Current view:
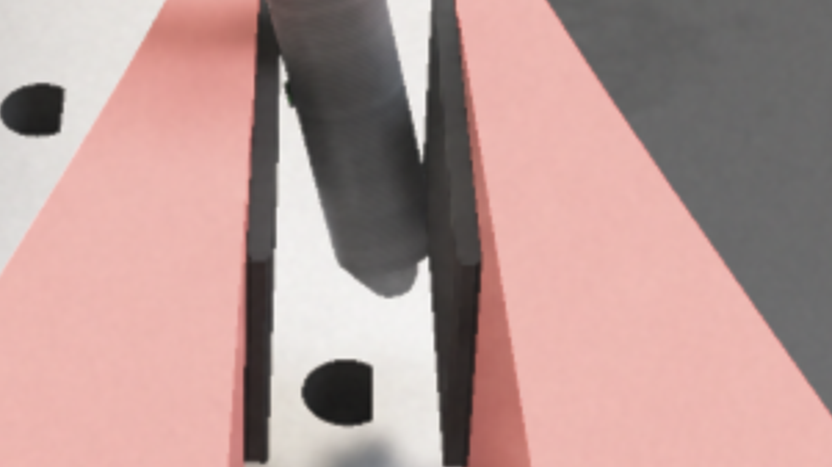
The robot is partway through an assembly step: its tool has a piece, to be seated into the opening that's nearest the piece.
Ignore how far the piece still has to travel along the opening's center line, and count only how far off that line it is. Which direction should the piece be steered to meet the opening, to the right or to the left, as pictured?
It should be steered to the left.
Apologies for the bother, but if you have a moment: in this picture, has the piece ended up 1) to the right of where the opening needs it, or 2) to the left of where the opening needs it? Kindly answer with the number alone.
1
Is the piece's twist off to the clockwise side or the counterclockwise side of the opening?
counterclockwise
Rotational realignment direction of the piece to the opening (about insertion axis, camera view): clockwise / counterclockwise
clockwise
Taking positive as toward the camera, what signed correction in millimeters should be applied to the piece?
+2.5 mm
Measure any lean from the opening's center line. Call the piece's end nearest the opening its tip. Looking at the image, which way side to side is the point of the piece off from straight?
Right
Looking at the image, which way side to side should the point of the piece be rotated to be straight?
Left
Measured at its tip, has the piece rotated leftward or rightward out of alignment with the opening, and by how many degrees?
Rightward, 12°
